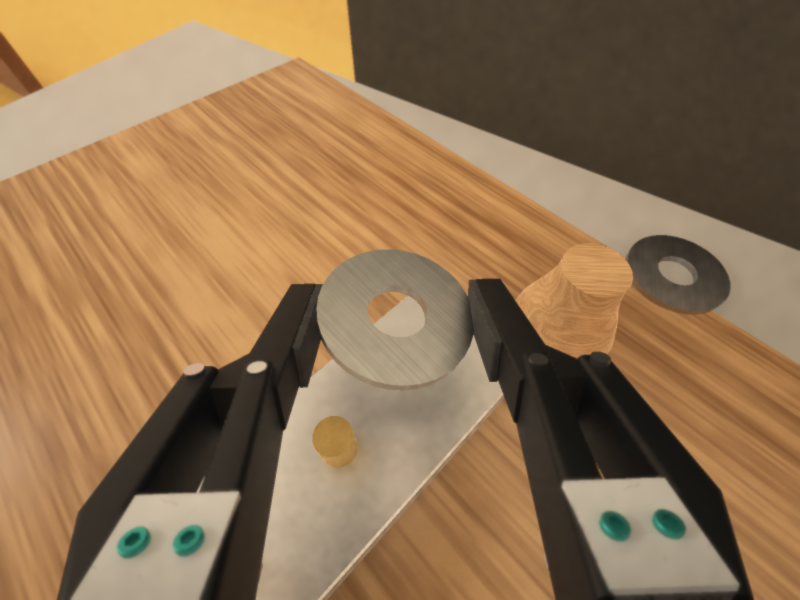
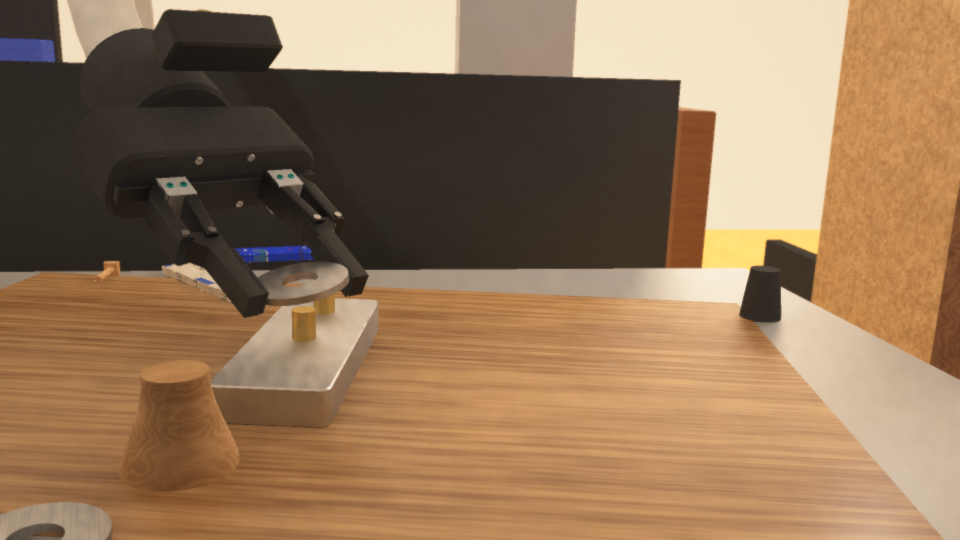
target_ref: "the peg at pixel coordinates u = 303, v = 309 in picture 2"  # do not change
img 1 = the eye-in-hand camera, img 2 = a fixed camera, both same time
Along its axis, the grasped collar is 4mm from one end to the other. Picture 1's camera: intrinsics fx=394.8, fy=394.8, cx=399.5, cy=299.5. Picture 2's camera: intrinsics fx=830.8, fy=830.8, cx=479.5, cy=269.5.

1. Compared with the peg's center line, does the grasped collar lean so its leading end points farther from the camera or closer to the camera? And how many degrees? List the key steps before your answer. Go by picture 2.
If it were straight, the grasped collar would be seen about 75° from end-on
It's seen about 70° from end-on
Its upper end leans 75 - 70 = 5° closer to the camera, so its leading end points farther from the camera
Answer: 5° farther
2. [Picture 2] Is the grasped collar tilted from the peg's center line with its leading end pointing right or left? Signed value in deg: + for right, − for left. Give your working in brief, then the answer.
Leading end at (300, 286)
10 mm back along its center line: (297, 269)
If it were straight, that would be at (299, 268)
The difference has a component of 2.8 px left
At about 1.86 px/mm, that's 2.8 / 1.86 = 1.5 mm
Its upper end leans asin(1.5 / 10) = 9° that way, so its leading end points right
Answer: +9
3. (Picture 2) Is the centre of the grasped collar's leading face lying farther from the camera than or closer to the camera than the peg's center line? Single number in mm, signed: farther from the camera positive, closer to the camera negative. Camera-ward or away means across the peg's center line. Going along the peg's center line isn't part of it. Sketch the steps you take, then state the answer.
Picture 2: leading end at (300, 286), peg at (303, 309)
Picture 1: leading end at (395, 316), peg at (332, 435)
Let g be the gap along the axis, d the offset away from picture 2's camera, and s the offset to the right in picture 2
s ≈ -1.7 mm
In picture 2 it looks 12.8 mm out along the axis: 0.96 g + 0.28 d = 12.8
In picture 1 it looks 38.0 mm across the axis (right is positive): -0.91 d - 0.42 s = 38.0
Solving: g = 25.3 mm, d = -41.0 mm
Answer: -41.0
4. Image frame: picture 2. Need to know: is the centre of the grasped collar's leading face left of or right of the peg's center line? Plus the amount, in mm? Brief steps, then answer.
Leading end at (300, 286), peg at (303, 309)
Gap along the axis ≈ 25.3 mm
Pushed straight on, it lands at (301, 330)
Its miss has a component of 2.9 px left
Scale that way ≈ 1.75 px/mm
Offset = 2.9 / 1.75 = 1.7 mm
Answer: 1.7 mm left
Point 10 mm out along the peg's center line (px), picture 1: (328, 428)
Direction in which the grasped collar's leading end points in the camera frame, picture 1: [-0.17, 0.55, 0.82]
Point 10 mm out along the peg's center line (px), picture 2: (303, 293)
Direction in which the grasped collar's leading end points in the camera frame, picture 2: [0.10, 0.93, 0.36]
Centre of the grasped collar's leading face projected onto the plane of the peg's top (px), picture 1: (396, 348)
